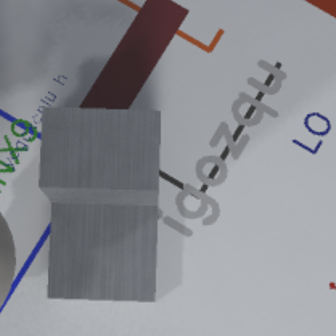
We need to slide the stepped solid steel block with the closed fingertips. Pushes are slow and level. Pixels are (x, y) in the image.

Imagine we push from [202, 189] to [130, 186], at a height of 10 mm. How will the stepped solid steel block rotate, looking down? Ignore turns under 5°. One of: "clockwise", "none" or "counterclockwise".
none
